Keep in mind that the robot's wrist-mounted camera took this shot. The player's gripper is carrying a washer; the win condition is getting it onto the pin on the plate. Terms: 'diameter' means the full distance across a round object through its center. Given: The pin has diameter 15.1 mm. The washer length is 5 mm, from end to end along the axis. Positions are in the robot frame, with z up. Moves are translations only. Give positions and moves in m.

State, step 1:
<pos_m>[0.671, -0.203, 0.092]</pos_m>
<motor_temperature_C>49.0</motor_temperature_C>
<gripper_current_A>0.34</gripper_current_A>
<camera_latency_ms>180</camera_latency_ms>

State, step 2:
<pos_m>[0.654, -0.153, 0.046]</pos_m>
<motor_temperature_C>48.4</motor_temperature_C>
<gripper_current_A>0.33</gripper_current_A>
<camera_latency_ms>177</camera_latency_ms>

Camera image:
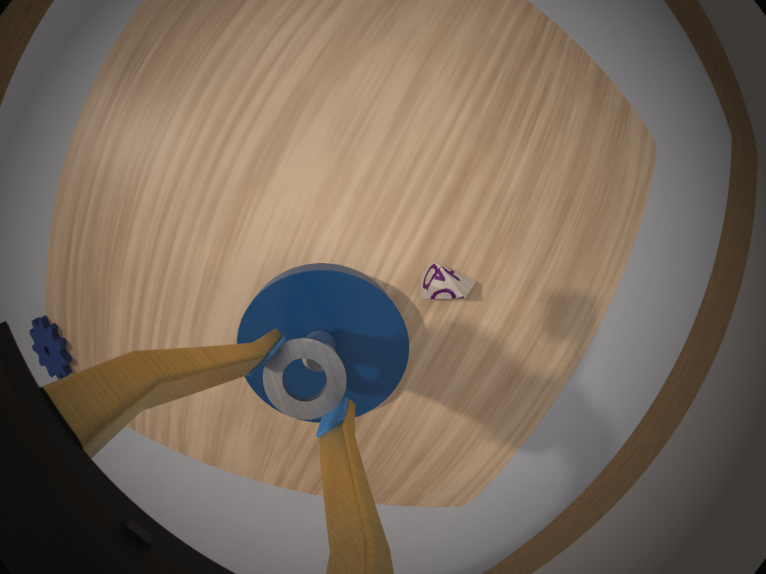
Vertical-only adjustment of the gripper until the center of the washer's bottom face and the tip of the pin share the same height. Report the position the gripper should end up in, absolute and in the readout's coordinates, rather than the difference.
[0.654, -0.153, 0.036]
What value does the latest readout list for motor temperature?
48.4 C
